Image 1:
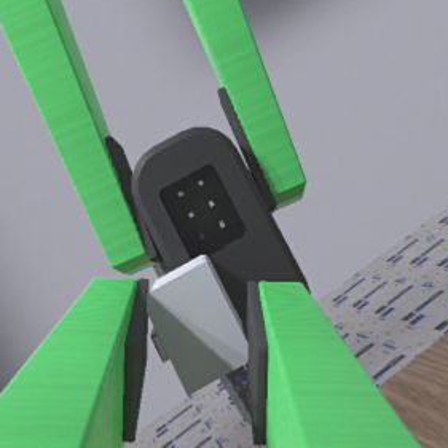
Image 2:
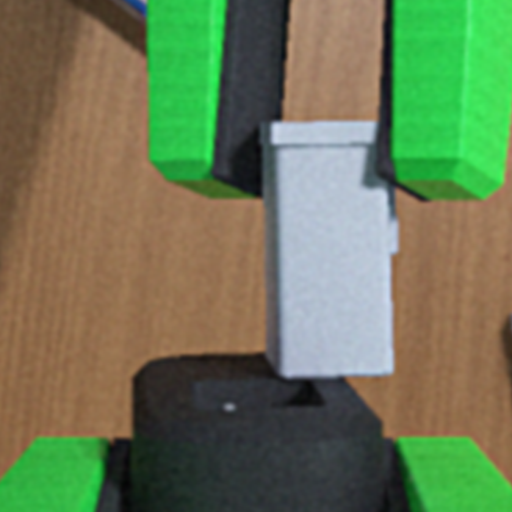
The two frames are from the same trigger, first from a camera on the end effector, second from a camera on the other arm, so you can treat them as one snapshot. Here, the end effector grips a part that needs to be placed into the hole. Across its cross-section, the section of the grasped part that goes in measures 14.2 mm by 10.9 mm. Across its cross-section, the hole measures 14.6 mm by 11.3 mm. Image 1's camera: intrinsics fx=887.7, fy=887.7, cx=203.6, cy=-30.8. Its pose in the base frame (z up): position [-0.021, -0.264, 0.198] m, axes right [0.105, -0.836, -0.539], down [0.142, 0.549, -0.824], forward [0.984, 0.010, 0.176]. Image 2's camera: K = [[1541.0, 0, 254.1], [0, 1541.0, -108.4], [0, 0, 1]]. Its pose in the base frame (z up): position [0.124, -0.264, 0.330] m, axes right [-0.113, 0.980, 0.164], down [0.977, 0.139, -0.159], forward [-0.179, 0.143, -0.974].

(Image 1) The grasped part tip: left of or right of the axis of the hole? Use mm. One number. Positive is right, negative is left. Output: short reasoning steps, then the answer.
Leading end at [197, 304], hole at [203, 213]
Gap along the axis ≈ 0.2 mm
Pushed straight in, it lands at [197, 304]
Its miss has a component of 5.5 px left
Scale that way ≈ 5.6 px/mm
Offset = 5.5 / 5.6 = 1.0 mm
=> -1.0

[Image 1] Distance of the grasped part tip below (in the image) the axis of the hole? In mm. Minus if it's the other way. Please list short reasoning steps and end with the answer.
Leading end at [197, 304], hole at [203, 213]
Gap along the axis ≈ 0.2 mm
Pushed straight in, it lands at [197, 304]
Its miss has a component of 90.9 px down in the image
Scale that way ≈ 5.86 px/mm
Offset = 90.9 / 5.86 = 15.5 mm
=> 15.5

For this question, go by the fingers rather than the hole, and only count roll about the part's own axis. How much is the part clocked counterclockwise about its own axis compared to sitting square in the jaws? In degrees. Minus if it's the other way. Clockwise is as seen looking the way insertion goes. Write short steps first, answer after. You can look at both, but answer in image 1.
Across its leading end, its midline runs from [170, 319] to [224, 289]
Square in the fingers, that would run from [166, 303] to [228, 305]
So it's rolled about 29° counterclockwise
=> 29
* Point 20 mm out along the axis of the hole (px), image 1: [202, 219]
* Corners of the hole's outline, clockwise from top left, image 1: [156, 191], [212, 161], [250, 235], [194, 266]
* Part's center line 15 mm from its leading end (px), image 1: [197, 318]
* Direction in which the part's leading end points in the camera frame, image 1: [0.00, 0.22, 0.98]
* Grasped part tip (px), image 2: [327, 366]
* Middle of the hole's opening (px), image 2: [255, 393]
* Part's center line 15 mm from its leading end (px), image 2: [323, 209]
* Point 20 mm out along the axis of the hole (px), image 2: [252, 164]
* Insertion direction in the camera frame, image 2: [0.01, 0.99, -0.15]
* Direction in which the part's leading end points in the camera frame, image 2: [0.02, 0.99, -0.15]
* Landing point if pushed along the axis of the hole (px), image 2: [327, 367]

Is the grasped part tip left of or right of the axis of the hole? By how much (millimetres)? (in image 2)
6.7 mm right

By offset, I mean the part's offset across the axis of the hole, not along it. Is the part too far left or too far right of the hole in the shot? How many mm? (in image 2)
Right, 6.7 mm
